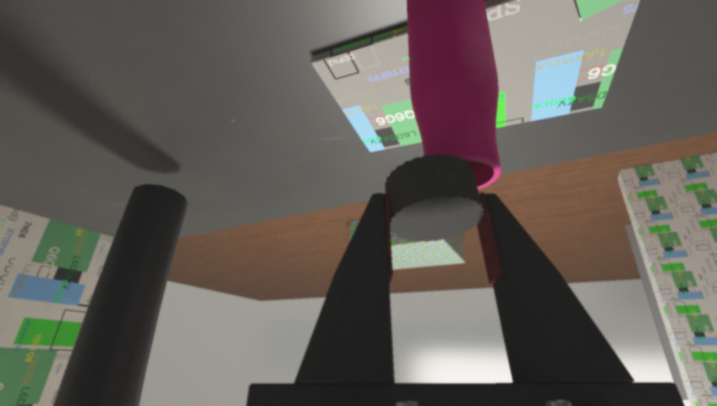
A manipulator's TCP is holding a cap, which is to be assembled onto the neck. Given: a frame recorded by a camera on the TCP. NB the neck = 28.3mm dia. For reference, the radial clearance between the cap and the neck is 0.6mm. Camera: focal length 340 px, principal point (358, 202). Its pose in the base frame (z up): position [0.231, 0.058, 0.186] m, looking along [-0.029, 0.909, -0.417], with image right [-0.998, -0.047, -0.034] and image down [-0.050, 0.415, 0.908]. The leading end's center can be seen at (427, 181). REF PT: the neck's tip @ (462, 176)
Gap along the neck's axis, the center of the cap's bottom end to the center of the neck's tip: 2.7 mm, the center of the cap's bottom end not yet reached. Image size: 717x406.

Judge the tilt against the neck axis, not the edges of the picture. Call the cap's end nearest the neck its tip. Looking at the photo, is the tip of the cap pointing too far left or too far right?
It's pointing too far left.
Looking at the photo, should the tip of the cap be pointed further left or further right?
It should be pointed further right.
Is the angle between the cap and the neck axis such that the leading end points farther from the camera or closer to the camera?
Farther
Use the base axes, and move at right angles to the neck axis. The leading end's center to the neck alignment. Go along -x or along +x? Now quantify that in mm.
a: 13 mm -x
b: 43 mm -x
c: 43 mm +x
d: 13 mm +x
a
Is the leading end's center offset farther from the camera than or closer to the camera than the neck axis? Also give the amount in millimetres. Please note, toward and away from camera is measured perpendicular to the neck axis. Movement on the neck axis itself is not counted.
4 mm closer
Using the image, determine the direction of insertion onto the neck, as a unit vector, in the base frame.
[0.00, 0.00, -1.00]
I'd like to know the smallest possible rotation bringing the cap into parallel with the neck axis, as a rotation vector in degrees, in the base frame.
[-7, 5, 0]
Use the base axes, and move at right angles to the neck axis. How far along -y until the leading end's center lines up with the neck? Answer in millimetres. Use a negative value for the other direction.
+1
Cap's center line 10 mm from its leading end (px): (432, 204)
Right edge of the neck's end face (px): (499, 173)
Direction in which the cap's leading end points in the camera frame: [-0.06, -0.85, 0.52]
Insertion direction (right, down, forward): [0.03, -0.91, 0.42]
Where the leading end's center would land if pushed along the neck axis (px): (427, 175)
